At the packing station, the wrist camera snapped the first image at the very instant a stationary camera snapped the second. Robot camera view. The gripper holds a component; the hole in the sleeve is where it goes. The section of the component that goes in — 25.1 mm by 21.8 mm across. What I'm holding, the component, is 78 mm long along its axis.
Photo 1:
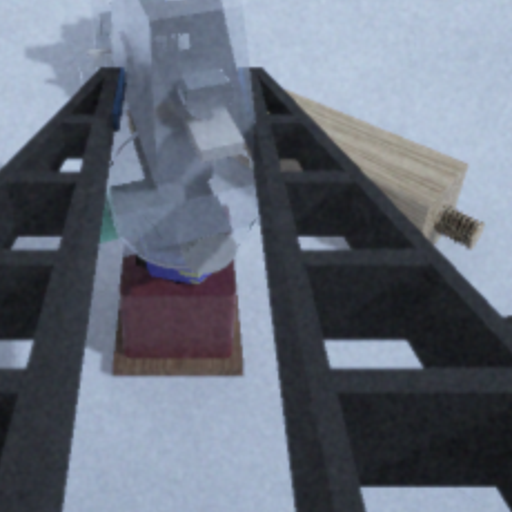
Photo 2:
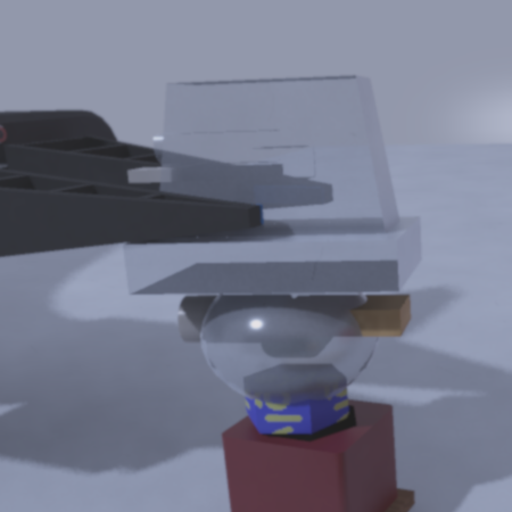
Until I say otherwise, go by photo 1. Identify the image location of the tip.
(185, 249)
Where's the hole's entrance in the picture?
(178, 246)
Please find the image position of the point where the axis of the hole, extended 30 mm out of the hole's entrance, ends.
(177, 157)
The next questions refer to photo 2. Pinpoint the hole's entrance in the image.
(309, 419)
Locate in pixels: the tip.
(297, 417)
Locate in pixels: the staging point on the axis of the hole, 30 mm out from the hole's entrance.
(299, 299)
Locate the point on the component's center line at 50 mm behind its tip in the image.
(281, 208)
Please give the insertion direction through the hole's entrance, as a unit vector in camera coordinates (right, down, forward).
[0.04, 0.96, 0.28]
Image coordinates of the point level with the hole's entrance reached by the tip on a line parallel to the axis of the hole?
(298, 421)
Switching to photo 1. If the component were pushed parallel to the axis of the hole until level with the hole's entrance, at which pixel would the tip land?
(185, 252)
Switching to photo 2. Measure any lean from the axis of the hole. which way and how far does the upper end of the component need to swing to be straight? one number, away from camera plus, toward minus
-3°
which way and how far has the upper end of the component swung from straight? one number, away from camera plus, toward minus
+3°
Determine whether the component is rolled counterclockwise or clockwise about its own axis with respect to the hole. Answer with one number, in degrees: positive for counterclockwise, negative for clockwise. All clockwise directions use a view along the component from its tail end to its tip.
15
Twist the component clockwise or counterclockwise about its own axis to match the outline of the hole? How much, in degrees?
Clockwise, 15 degrees
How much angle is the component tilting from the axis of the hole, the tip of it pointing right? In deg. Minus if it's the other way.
-1
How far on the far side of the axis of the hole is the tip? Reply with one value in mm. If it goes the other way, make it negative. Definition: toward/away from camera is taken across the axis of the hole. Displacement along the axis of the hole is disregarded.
-0.6
